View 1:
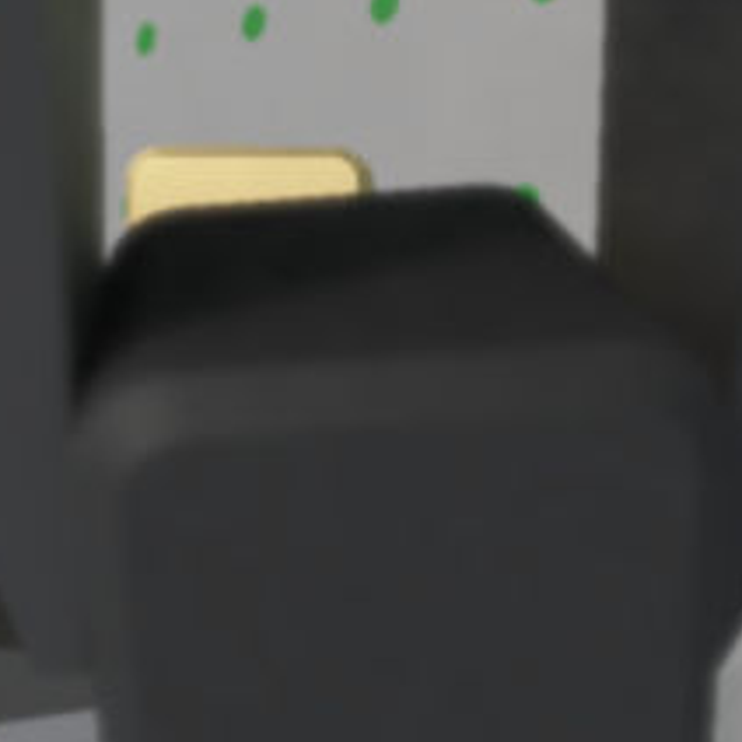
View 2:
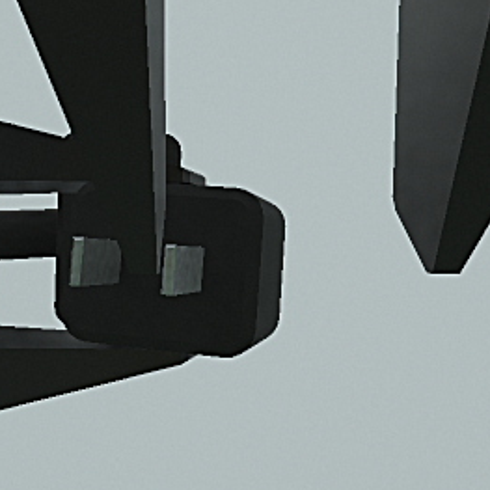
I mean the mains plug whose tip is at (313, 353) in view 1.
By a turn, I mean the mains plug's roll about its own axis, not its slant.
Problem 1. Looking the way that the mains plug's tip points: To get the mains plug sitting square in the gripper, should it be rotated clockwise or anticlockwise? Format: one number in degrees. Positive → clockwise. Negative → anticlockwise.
4.2
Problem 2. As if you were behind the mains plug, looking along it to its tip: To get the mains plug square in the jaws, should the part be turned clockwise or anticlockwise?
clockwise
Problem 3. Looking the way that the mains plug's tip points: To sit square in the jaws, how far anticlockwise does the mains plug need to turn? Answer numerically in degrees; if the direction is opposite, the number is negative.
-4.2
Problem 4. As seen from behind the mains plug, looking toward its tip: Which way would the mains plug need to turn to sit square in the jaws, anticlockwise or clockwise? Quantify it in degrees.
4.2° clockwise
